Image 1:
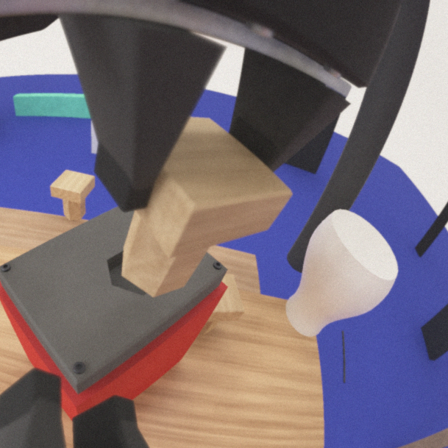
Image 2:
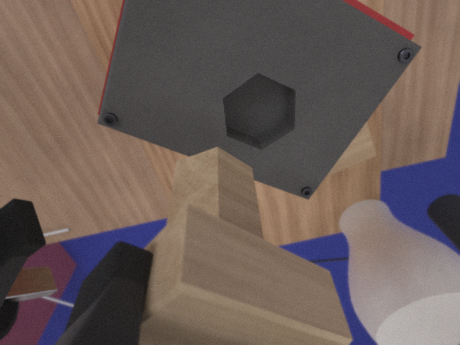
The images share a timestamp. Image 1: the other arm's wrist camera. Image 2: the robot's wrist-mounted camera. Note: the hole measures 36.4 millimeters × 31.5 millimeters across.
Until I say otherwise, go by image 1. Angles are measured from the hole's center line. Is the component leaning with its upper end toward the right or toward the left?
Its upper end is leaning toward the right.

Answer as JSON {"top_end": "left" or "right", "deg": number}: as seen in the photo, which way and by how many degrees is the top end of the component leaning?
{"top_end": "right", "deg": 8}

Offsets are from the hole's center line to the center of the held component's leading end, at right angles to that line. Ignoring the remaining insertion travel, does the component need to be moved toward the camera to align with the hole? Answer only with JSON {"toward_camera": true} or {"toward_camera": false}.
{"toward_camera": false}

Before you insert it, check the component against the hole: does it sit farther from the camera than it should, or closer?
Closer

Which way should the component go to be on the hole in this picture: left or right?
left

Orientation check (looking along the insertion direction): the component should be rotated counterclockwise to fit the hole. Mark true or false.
True
